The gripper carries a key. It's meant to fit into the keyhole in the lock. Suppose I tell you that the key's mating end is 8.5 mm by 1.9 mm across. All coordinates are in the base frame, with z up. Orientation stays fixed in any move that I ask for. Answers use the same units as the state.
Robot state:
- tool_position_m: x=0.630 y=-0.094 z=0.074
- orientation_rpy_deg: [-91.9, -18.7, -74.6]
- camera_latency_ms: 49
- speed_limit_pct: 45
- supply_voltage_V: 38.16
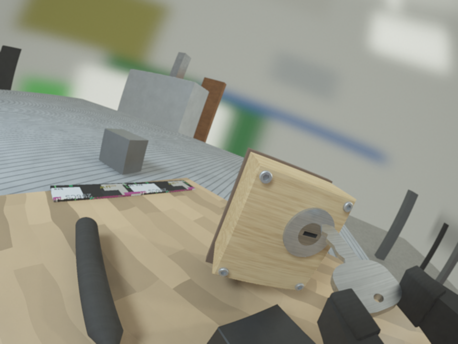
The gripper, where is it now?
x=0.630 y=-0.094 z=0.074
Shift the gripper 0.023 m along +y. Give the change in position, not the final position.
x=0.000 y=0.023 z=0.000
